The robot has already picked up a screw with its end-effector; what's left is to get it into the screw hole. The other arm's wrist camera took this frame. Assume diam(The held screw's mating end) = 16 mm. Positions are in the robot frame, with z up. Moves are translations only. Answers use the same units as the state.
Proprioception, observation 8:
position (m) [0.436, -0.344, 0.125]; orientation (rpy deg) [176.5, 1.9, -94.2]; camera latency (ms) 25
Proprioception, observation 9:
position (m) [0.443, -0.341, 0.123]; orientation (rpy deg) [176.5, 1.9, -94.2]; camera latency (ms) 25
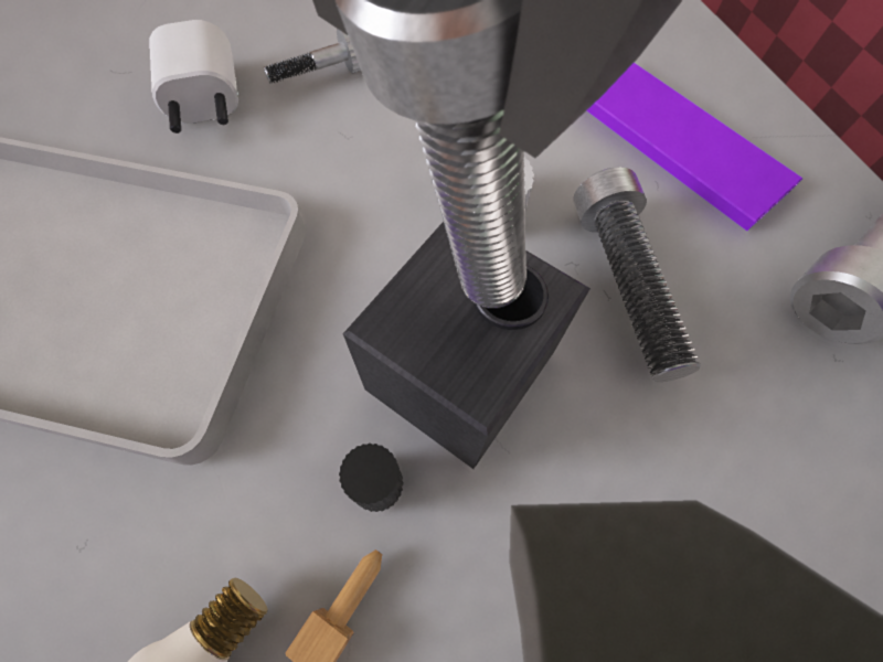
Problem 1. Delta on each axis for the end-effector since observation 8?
[0.007, 0.003, -0.002]
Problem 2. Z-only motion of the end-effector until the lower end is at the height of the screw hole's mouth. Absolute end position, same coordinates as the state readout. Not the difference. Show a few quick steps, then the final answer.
Now at [0.443, -0.341, 0.123]
Move by [0.000, 0.000, -0.011]
x: 0.443 + 0.000 = 0.443
y: -0.341 + 0.000 = -0.341
z: 0.123 - 0.011 = 0.112
=> [0.443, -0.341, 0.112]
